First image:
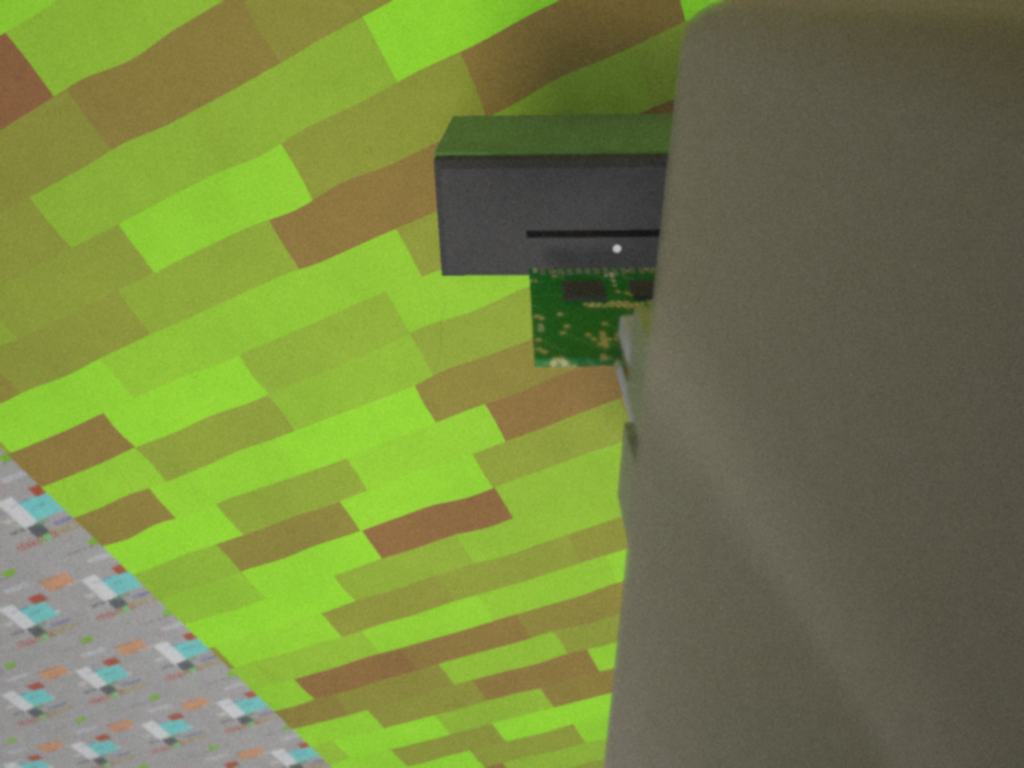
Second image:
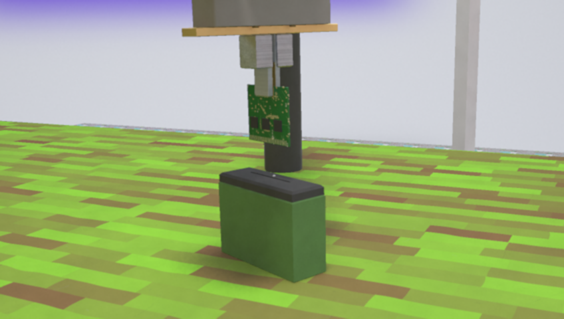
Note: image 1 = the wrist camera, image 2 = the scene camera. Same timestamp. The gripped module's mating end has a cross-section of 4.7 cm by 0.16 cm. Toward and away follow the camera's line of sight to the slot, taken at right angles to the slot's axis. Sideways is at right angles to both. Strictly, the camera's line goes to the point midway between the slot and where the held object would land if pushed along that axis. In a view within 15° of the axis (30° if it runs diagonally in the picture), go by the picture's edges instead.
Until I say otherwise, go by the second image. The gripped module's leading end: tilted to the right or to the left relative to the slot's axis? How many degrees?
0 degrees
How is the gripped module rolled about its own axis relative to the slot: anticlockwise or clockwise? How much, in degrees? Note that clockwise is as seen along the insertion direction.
0 degrees
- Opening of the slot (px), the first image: x=617, y=233
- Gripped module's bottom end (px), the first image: x=633, y=270
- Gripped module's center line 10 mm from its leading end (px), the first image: x=640, y=287
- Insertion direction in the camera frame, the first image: [0.01, -0.51, 0.86]
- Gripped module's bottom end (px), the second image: x=269, y=143
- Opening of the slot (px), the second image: x=269, y=176
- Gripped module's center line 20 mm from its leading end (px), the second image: x=268, y=116
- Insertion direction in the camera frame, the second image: [0.02, 0.98, 0.20]
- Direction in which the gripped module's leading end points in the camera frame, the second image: [0.03, 0.98, 0.20]
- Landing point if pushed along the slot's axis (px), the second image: x=269, y=176
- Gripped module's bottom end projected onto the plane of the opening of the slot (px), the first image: x=617, y=233
